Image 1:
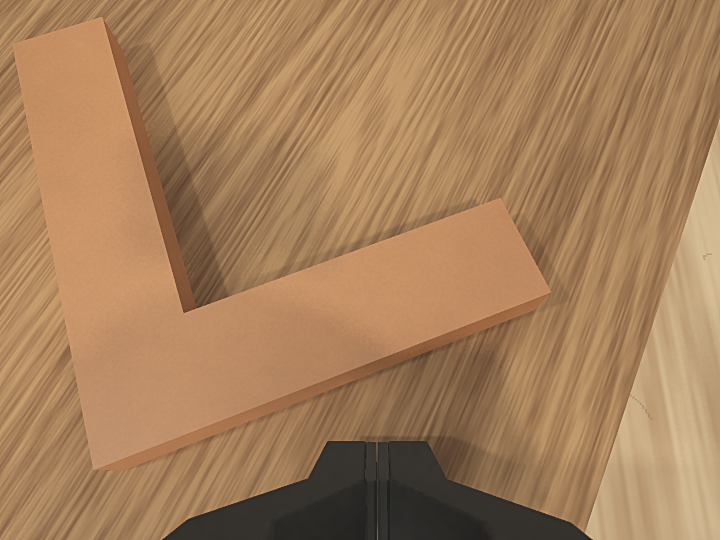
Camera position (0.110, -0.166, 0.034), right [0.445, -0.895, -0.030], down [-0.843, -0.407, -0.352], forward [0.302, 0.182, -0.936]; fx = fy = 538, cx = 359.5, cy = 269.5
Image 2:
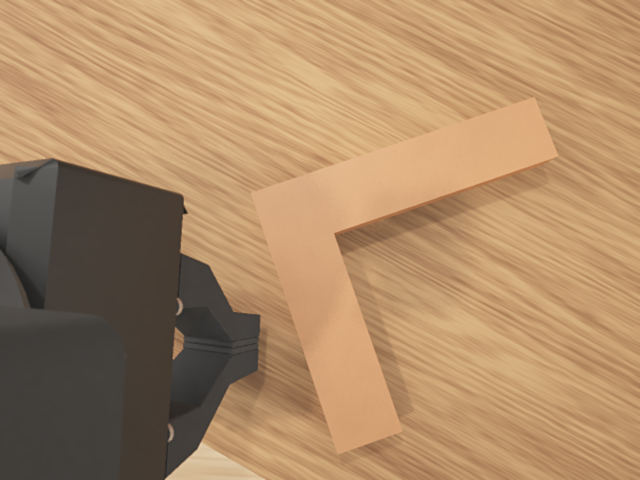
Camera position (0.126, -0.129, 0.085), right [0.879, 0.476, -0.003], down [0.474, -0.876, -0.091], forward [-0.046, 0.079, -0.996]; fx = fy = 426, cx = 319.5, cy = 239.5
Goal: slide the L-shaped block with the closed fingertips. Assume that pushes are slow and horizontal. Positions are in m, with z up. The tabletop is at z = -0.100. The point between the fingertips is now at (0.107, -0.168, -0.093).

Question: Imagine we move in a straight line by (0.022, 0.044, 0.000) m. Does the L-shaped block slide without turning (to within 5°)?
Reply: Yes.
